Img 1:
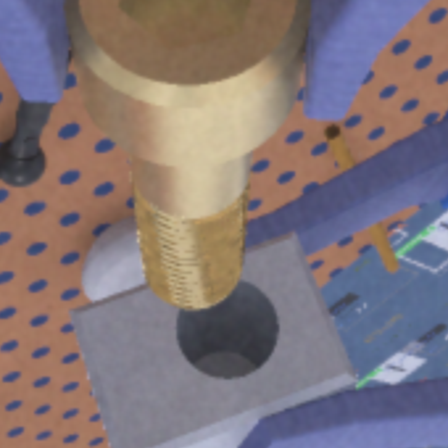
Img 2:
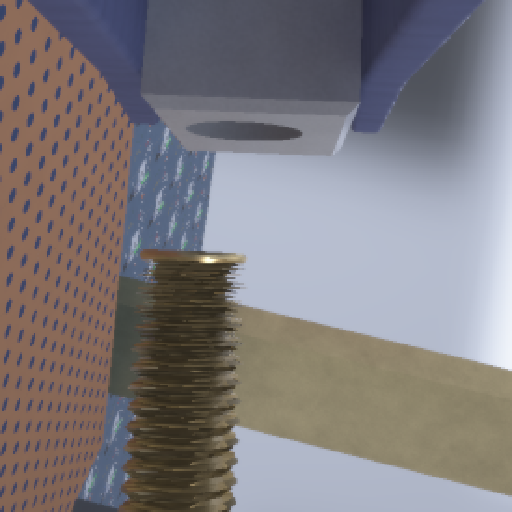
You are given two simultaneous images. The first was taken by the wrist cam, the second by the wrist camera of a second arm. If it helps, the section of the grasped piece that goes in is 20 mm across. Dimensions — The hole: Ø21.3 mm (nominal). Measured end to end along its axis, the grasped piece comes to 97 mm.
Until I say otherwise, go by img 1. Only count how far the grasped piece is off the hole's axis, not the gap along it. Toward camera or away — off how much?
6.1 mm away from the camera.

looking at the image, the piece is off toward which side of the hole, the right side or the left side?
the left side
